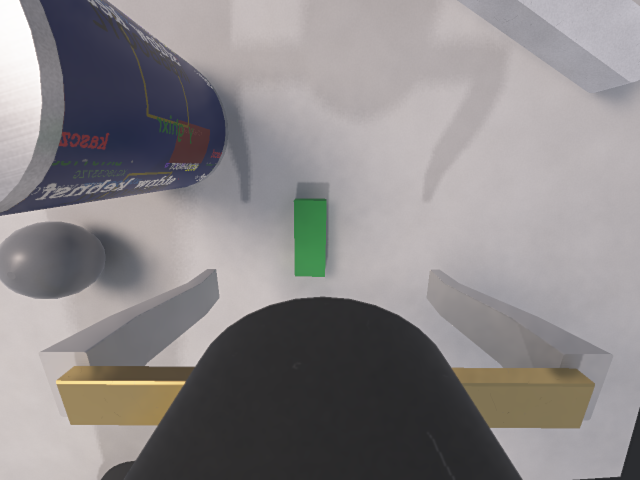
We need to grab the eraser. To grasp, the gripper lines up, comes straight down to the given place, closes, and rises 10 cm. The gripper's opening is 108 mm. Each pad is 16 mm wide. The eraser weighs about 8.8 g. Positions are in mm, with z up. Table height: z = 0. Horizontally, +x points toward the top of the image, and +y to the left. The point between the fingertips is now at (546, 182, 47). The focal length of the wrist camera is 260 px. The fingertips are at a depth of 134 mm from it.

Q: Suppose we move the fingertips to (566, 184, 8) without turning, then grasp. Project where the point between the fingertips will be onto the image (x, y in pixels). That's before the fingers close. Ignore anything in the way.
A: (318, 227)

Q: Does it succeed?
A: Yes.

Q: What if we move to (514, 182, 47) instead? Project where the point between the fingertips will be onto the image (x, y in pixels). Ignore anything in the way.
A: (322, 336)

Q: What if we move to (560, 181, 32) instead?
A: (323, 249)

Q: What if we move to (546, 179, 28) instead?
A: (327, 269)

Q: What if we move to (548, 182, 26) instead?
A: (322, 265)
